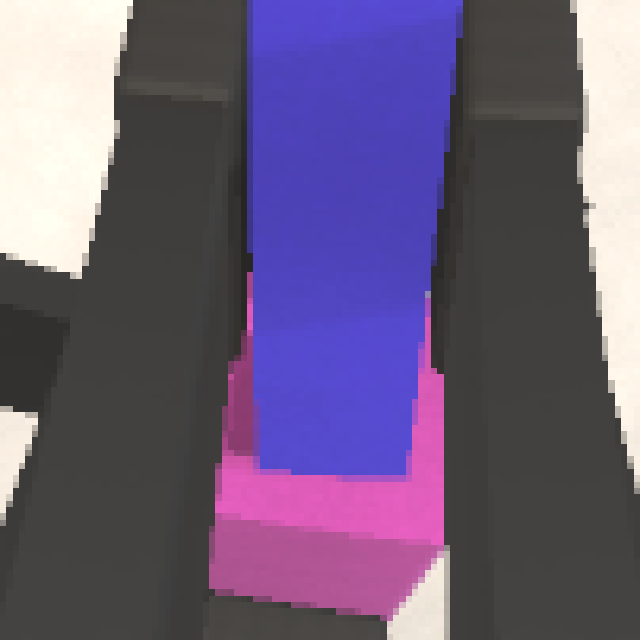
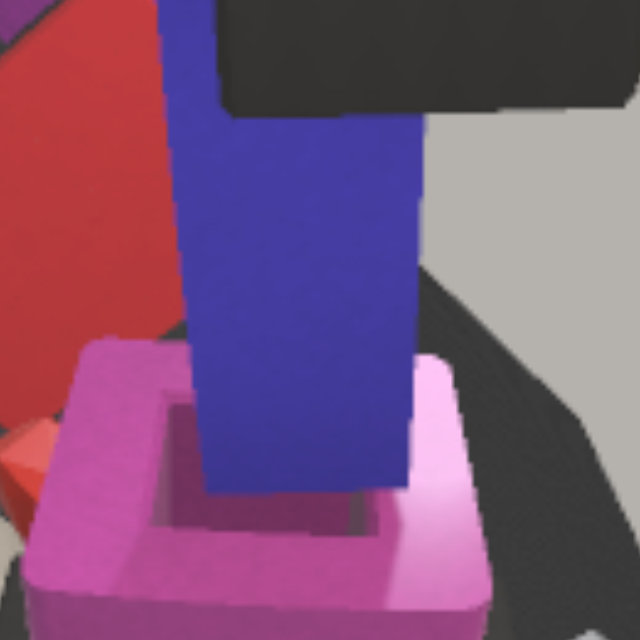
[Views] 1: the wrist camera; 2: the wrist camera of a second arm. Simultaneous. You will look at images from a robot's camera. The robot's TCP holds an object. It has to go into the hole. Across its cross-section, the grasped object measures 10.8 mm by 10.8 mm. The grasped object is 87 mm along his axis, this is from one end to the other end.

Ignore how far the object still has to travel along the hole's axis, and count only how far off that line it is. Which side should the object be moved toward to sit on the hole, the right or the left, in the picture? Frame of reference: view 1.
left
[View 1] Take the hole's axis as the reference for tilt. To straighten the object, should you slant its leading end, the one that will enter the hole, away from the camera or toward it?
away
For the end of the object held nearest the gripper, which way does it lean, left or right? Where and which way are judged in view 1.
left
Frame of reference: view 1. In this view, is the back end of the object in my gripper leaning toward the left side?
Yes
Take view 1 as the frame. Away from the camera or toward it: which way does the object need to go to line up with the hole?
away
